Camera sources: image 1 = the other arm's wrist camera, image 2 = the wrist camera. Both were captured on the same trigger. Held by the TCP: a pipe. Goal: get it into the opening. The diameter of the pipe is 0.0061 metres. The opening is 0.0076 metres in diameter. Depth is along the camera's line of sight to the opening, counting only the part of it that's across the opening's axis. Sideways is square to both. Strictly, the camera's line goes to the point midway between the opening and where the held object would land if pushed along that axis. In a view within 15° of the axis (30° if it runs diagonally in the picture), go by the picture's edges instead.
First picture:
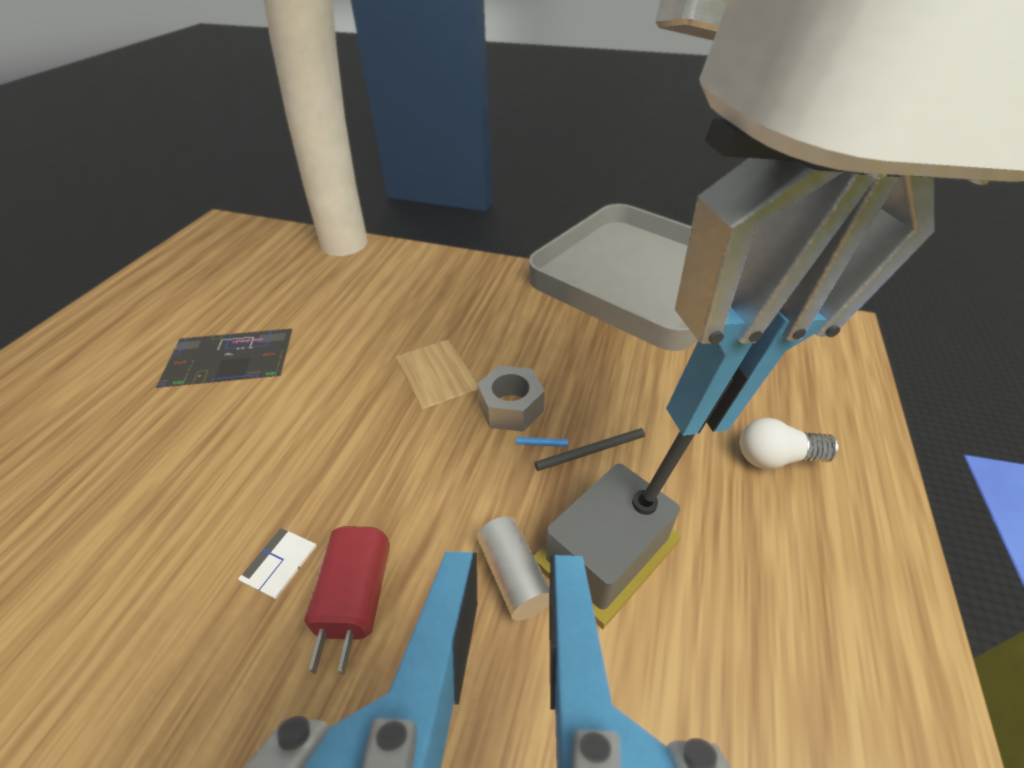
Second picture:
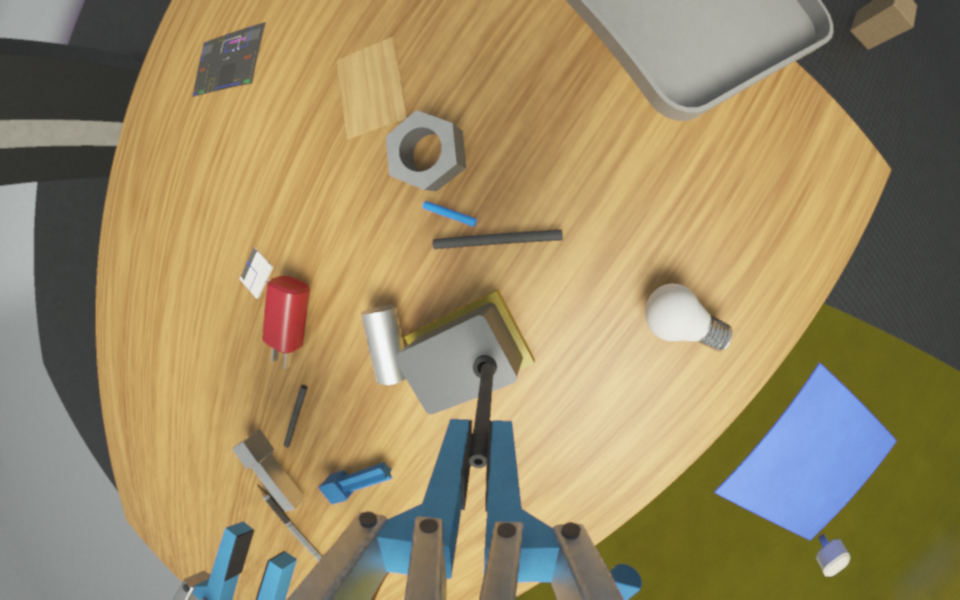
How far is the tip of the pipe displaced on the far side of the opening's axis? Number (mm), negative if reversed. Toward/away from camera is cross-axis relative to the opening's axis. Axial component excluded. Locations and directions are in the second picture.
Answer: -2
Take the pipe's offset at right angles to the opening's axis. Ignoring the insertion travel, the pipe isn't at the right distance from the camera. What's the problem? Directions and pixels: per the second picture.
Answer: It's too close to the camera.
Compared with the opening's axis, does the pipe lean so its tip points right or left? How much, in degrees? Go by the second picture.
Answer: left, 9 degrees
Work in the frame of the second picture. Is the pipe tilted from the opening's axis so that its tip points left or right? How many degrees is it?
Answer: left, 9 degrees
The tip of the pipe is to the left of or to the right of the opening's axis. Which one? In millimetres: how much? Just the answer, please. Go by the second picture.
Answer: right, 2 mm
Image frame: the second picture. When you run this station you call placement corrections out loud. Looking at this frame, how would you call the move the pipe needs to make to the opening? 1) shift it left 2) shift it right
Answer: 1
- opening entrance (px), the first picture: (645, 500)
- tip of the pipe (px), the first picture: (649, 496)
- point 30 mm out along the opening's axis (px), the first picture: (656, 463)
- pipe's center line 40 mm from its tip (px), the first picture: (680, 444)
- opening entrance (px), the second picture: (484, 368)
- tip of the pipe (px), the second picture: (487, 368)
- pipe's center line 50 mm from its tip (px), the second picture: (482, 424)
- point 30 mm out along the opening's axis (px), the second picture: (469, 395)
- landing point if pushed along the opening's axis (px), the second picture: (488, 367)
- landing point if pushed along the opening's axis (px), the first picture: (648, 498)
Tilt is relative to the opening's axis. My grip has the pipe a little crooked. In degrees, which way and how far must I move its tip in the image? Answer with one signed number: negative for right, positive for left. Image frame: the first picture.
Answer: -8°
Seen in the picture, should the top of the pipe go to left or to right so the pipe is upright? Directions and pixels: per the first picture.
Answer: left
